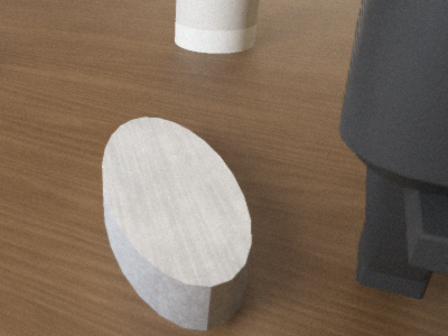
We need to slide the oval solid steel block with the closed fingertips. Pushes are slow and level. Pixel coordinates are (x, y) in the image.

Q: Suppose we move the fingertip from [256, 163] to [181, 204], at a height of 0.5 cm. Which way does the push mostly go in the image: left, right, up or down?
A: left

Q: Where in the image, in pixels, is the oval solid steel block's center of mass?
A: [168, 199]

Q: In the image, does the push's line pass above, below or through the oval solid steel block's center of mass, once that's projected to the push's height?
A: Through it

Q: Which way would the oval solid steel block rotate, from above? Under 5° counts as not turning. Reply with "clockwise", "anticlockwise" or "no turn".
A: no turn
